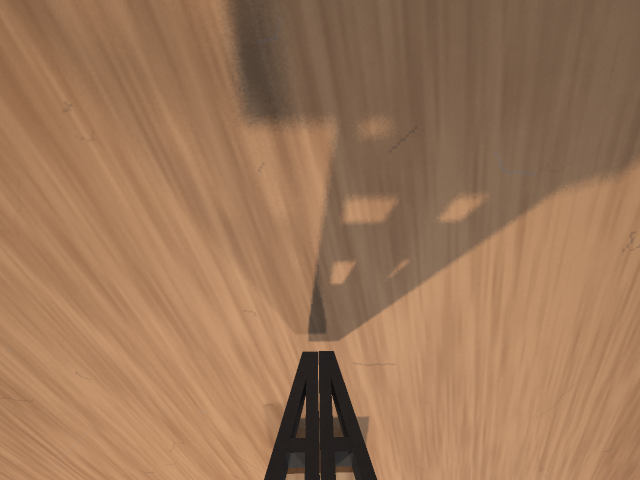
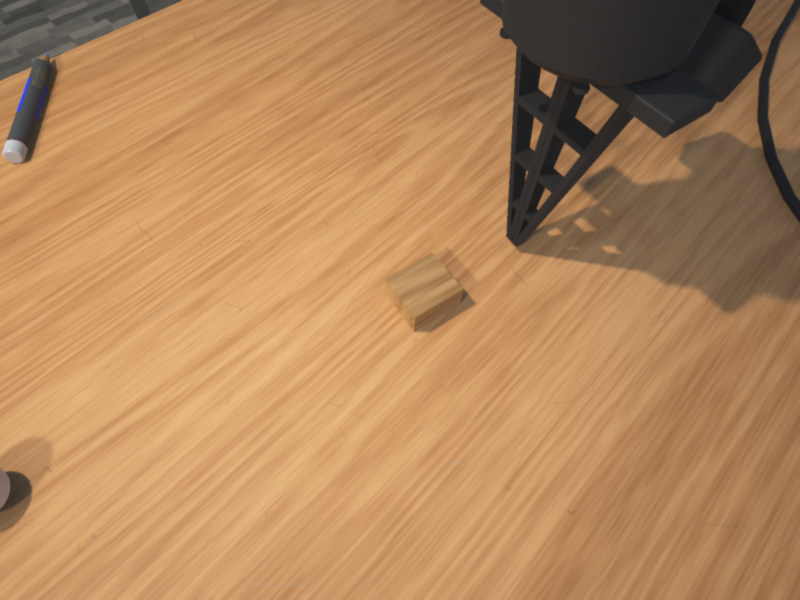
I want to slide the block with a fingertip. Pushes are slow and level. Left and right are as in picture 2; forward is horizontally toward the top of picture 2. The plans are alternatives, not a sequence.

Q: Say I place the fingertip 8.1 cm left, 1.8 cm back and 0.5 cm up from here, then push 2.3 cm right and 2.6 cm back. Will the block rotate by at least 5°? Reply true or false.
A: true

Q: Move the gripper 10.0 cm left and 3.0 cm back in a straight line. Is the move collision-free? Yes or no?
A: No

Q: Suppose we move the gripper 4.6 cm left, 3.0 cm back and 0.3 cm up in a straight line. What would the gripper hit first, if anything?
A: The block

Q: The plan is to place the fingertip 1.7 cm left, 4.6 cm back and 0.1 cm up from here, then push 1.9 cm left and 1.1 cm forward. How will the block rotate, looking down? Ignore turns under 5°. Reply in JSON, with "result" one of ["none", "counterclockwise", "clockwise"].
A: {"result": "counterclockwise"}

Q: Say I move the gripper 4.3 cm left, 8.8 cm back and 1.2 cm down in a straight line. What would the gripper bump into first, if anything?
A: The table

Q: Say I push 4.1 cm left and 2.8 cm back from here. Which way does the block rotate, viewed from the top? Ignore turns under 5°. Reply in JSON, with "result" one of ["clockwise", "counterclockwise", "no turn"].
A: {"result": "no turn"}
